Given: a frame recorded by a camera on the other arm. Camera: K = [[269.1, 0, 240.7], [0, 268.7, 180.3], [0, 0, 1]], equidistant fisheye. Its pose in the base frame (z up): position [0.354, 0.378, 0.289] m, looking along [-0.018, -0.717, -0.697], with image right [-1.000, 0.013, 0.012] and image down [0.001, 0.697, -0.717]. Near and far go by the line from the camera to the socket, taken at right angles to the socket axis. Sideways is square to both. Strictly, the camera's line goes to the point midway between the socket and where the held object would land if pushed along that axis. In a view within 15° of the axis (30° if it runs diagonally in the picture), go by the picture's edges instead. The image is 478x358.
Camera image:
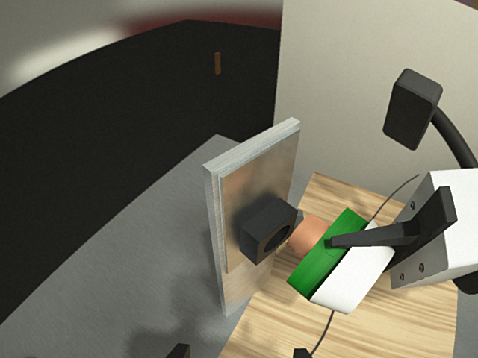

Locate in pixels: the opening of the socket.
(277, 238)

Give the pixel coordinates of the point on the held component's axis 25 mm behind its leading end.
(332, 254)

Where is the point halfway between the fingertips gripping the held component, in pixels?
(328, 250)

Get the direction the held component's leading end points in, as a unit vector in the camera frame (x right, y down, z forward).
[-0.69, -0.53, 0.49]

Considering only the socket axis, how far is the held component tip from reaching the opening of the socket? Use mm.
10.4 mm

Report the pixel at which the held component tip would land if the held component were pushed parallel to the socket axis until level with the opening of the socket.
(286, 219)

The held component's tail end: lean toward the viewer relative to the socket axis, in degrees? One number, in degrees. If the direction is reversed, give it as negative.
-2

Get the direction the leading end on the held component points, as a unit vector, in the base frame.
[0.68, -0.73, 0.03]

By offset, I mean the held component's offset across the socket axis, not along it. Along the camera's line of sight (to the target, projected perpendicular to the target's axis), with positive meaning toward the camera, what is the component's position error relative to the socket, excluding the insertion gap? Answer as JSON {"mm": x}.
{"mm": 9.8}

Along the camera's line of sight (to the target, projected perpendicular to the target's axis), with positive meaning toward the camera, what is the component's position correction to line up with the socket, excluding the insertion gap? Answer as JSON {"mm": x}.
{"mm": -9.8}

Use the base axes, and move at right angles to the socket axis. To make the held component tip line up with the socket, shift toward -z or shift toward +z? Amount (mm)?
15.4 mm -z

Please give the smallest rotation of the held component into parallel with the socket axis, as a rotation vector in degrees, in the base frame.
[1, 1, -1]

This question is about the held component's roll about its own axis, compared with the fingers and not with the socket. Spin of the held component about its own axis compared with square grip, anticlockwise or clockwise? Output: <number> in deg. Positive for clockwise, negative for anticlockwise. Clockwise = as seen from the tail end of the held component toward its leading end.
1

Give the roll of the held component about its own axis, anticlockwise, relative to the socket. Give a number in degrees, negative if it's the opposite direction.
21

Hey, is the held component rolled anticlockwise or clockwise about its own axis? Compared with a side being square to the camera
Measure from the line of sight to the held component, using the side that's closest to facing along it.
clockwise
